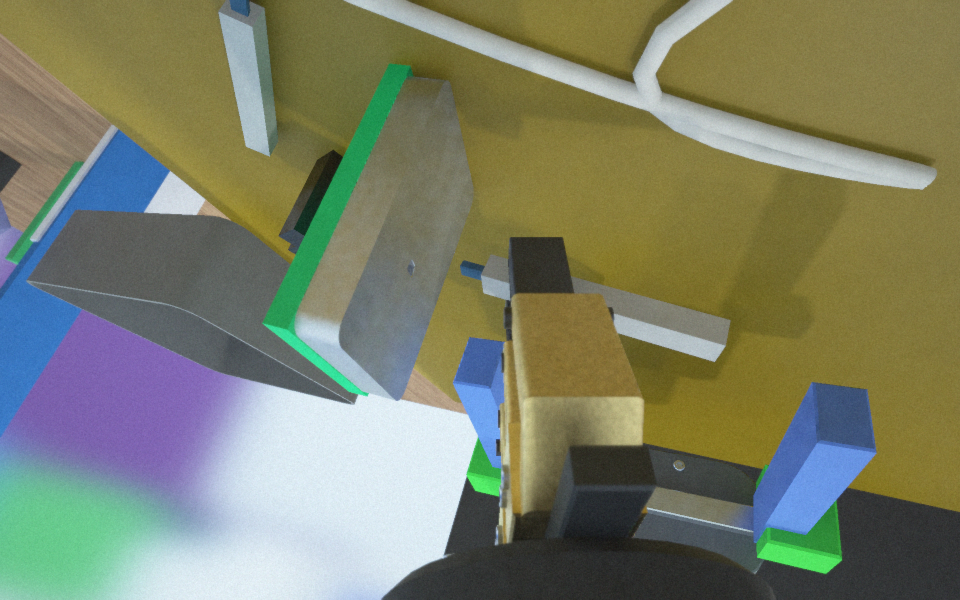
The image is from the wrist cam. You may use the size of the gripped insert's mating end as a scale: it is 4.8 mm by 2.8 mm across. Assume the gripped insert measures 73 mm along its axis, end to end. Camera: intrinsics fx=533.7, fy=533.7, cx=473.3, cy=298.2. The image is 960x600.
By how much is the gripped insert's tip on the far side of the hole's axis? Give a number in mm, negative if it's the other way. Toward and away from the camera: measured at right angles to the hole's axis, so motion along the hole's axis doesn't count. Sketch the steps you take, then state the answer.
Leading end at (462, 266), hole at (411, 268)
Gap along the axis ≈ 14.0 mm
Pushed straight in, it lands at (418, 257)
Its miss has a component of 4.9 px away from the camera
Scale that way ≈ 1.21 px/mm
Offset = 4.9 / 1.21 = 4.0 mm
=> +4.0

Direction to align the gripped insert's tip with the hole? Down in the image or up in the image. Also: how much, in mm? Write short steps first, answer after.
Leading end at (462, 266), hole at (411, 268)
Gap along the axis ≈ 14.0 mm
Pushed straight in, it lands at (418, 257)
Its miss has a component of 11.5 px up in the image
Scale that way ≈ 3.37 px/mm
Offset = 11.5 / 3.37 = 3.4 mm
=> 3.4 mm down

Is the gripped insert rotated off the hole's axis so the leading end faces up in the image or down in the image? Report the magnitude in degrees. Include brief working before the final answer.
Leading end at (462, 266)
50 mm back along its center line: (632, 315)
If it were straight, that would be at (635, 302)
The difference has a component of 13.2 px down in the image
At about 3.7 px/mm, that's 13.2 / 3.7 = 3.6 mm
Its back end leans asin(3.6 / 50) = 4° that way, so its leading end points up in the image
=> 4 degrees up

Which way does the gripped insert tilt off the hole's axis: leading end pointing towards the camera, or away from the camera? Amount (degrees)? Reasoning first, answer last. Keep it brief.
If it were straight, the gripped insert would be seen about 74° from end-on
It's seen about 72° from end-on
Its back end leans 74 - 72 = 2° towards the camera, so its leading end points away from the camera
=> 2 degrees away

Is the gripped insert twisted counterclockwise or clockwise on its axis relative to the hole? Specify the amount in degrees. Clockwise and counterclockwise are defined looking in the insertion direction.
Unclear from this view: somewhere between 32 degrees clockwise and 3 degrees clockwise. A closer look or another angle would help.

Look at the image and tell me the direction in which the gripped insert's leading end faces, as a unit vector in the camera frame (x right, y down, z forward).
[-0.92, -0.28, 0.27]

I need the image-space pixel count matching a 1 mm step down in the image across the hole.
3.4

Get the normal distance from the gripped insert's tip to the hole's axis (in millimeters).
5.3
